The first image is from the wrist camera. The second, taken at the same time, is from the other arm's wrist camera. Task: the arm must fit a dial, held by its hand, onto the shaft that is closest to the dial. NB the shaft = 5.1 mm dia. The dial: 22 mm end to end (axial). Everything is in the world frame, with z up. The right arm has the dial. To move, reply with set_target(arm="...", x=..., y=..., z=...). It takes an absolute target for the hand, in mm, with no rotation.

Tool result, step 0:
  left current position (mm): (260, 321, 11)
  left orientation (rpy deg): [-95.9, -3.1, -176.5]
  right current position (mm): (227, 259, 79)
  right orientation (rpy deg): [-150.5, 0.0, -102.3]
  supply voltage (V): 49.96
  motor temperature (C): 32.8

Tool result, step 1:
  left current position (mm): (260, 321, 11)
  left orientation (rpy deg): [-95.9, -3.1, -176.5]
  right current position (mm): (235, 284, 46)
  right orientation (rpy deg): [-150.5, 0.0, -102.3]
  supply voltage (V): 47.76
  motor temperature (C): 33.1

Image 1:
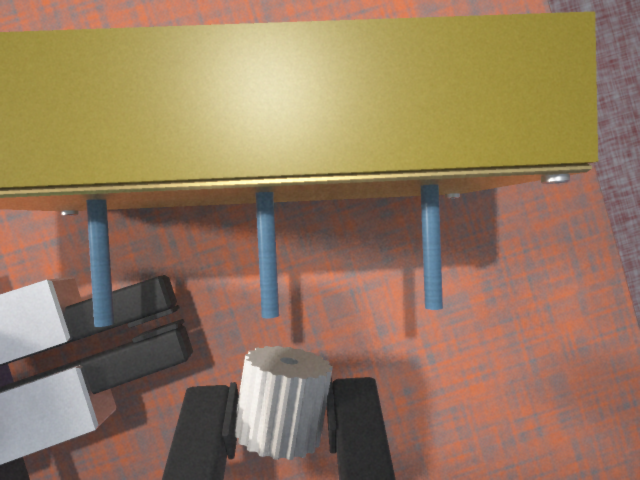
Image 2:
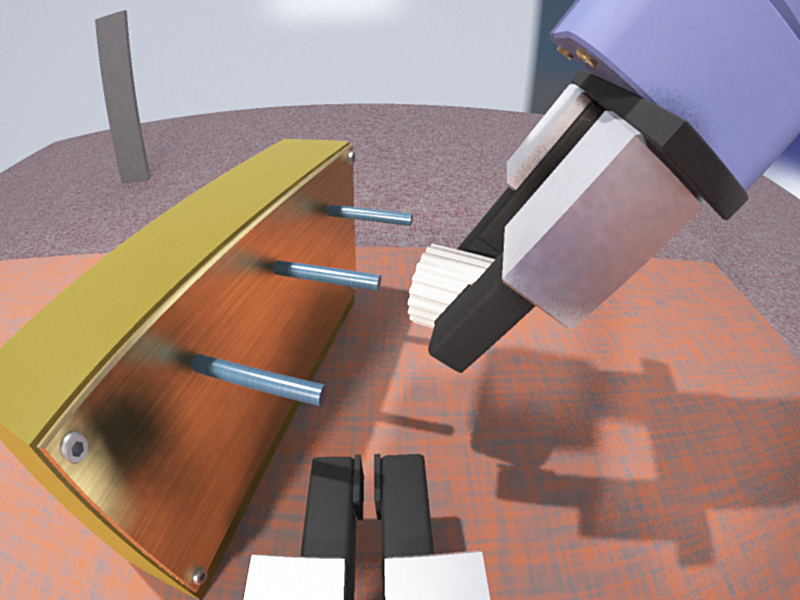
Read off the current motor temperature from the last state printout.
33.1 C

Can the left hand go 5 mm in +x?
set_target(arm="left", x=265, y=321, z=11)
